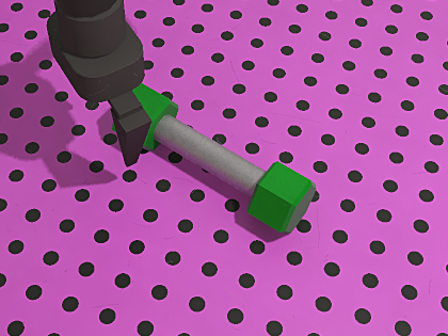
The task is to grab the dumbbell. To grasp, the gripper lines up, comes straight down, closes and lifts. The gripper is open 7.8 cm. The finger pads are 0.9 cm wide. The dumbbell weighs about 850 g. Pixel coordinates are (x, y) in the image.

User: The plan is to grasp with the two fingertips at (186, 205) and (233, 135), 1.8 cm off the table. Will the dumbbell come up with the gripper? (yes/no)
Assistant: yes
